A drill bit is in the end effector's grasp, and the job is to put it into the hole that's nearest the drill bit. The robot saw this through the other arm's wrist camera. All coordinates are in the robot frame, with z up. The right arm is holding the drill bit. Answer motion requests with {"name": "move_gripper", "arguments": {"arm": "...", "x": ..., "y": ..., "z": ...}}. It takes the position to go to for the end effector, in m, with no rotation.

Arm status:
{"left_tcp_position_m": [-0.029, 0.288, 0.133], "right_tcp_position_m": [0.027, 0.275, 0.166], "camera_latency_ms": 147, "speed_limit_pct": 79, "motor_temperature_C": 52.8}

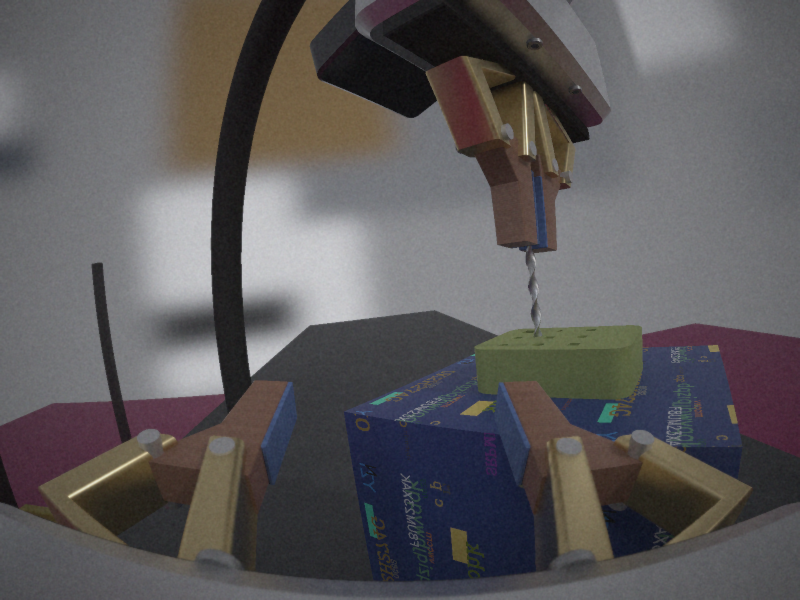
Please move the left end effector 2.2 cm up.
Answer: {"name": "move_gripper", "arguments": {"arm": "left", "x": -0.029, "y": 0.288, "z": 0.155}}
